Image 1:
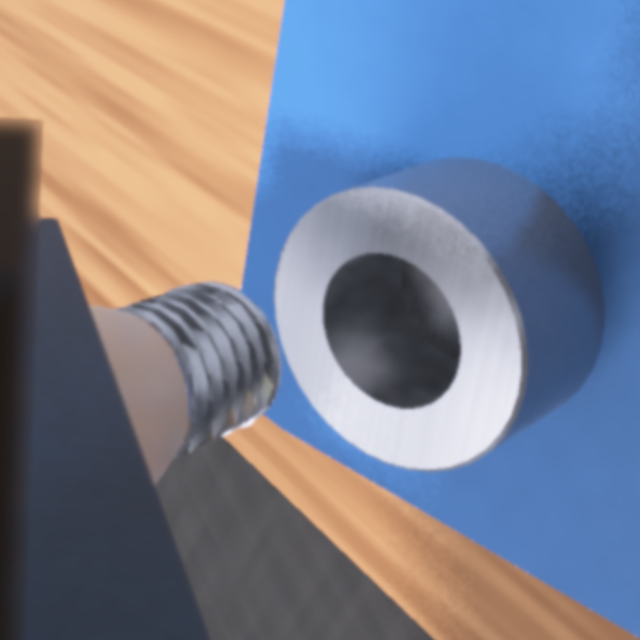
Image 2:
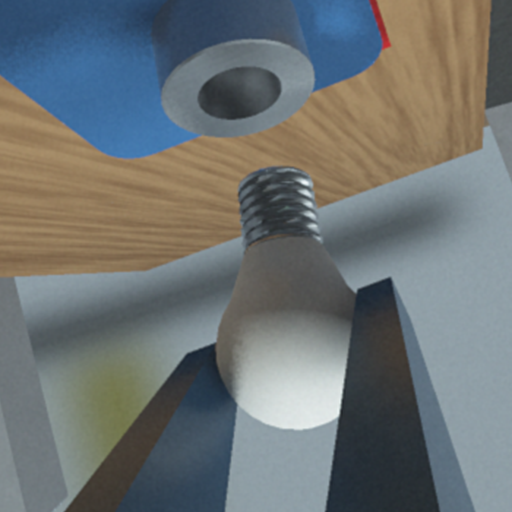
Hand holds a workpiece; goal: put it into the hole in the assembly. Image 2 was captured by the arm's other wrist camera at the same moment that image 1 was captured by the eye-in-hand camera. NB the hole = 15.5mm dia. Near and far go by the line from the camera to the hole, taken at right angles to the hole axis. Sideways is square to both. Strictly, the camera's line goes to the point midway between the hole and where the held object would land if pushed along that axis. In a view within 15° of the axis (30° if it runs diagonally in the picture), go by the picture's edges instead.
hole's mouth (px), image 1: [388, 331]
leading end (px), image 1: [222, 352]
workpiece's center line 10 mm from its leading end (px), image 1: [153, 379]
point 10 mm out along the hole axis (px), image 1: [326, 361]
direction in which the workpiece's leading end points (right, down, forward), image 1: [0.70, -0.12, 0.71]
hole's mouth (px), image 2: [240, 94]
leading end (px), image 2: [274, 184]
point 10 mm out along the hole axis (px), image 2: [250, 139]
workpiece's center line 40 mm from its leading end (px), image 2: [304, 411]
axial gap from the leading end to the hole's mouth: 16.0 mm
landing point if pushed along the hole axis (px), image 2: [257, 112]
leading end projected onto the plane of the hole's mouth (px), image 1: [326, 305]
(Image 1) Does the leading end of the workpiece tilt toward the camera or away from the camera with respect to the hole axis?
away
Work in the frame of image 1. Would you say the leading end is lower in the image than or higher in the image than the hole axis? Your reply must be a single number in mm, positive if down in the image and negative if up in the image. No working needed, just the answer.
-4.7
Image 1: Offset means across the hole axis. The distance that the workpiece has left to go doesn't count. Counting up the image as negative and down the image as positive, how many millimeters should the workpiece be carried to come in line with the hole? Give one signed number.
+4.7 mm
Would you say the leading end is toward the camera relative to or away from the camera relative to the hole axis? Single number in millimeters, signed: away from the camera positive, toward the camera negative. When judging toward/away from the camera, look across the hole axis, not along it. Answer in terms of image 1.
5.5
